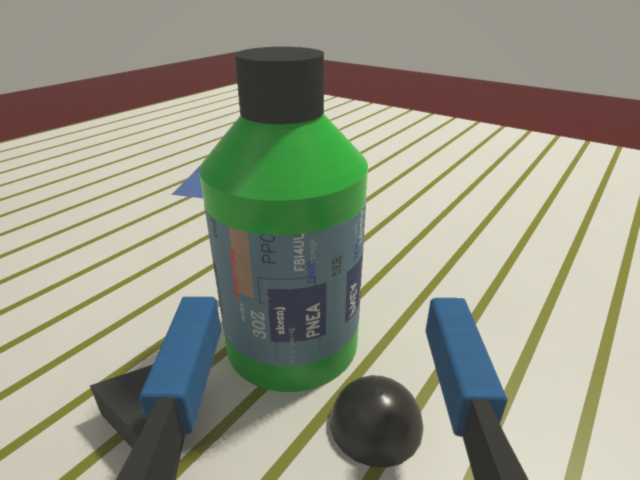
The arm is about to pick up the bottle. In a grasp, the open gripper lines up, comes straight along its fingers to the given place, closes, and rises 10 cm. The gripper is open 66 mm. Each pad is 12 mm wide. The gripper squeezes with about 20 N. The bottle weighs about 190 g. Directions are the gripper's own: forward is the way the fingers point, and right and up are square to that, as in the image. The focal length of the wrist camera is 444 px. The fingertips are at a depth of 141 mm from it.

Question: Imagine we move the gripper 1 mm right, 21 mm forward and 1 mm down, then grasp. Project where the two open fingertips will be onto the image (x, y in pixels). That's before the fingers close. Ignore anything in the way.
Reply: (234, 277) and (418, 278)

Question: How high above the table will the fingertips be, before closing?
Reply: 50 mm

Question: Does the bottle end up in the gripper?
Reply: No.
